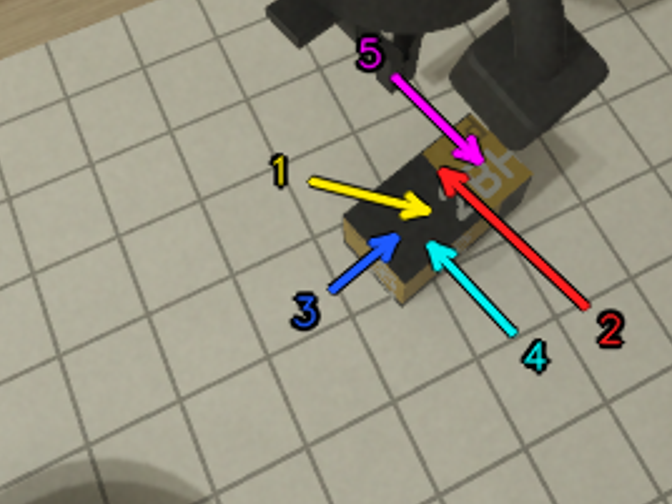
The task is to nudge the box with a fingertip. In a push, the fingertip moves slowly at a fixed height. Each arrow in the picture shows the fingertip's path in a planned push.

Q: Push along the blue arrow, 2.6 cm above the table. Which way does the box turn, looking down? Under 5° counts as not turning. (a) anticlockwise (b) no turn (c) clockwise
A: b
